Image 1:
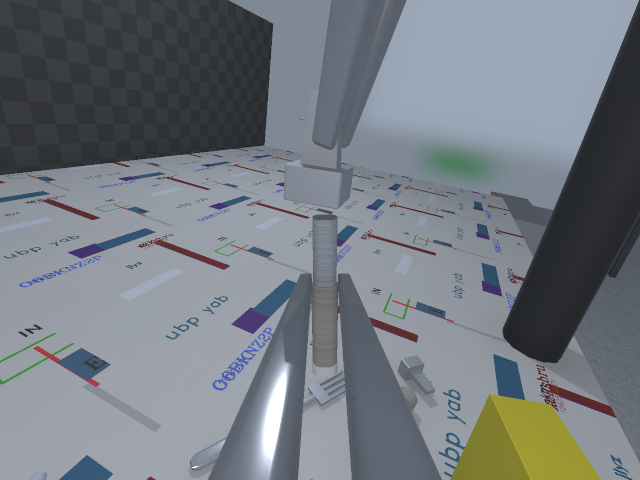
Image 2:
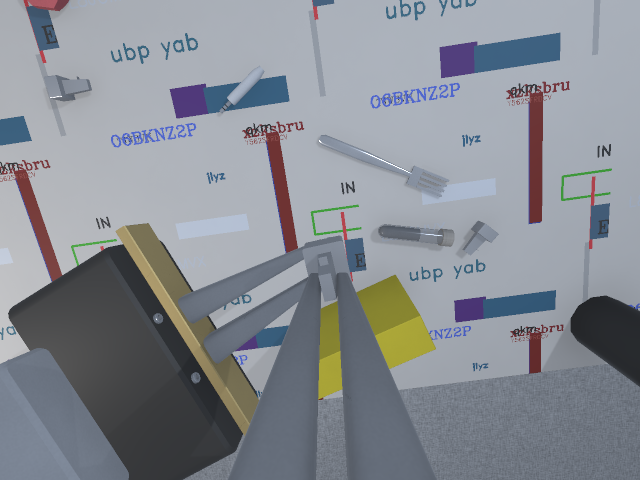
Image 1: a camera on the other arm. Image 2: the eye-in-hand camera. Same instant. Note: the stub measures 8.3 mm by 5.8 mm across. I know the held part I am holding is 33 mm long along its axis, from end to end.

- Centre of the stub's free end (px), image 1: [324, 217]
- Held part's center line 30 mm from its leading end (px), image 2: [327, 284]
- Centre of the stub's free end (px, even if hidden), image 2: [324, 265]
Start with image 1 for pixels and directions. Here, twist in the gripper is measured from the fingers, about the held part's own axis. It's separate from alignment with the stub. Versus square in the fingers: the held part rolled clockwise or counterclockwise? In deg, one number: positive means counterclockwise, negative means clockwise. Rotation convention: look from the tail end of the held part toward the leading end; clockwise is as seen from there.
12
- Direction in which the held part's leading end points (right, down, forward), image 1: [-0.09, 0.93, 0.36]
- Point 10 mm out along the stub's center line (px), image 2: [323, 270]
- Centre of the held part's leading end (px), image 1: [317, 198]
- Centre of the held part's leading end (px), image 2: [327, 260]
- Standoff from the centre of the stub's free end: 5 mm
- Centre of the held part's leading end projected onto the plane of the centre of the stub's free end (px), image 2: [328, 257]
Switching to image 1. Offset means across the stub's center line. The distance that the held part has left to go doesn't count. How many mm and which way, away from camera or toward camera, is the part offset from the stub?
3 mm away from the camera.
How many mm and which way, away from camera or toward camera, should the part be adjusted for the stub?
3 mm toward the camera.
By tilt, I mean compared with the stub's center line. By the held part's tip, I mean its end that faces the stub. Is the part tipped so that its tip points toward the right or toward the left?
Its tip points toward the left.
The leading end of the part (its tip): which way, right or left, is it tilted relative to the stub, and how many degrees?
Left, 5°
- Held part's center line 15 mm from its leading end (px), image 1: [321, 152]
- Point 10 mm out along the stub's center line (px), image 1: [324, 187]
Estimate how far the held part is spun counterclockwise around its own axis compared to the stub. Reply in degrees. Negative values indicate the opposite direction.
-18
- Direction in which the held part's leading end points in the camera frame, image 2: [0.01, -0.17, 0.99]
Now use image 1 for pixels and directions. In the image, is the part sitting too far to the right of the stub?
No
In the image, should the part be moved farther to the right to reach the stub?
Yes
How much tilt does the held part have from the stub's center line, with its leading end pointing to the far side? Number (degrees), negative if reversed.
0
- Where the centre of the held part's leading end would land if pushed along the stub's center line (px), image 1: [318, 214]
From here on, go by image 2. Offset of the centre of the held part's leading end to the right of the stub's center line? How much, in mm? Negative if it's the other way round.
1
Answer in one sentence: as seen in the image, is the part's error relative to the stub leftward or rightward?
Its error is rightward.
